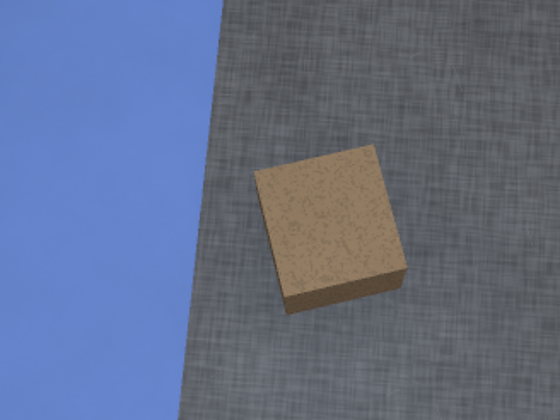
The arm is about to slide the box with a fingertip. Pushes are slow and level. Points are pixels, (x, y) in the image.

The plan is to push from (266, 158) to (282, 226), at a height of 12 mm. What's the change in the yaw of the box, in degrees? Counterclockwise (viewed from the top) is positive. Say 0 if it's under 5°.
30
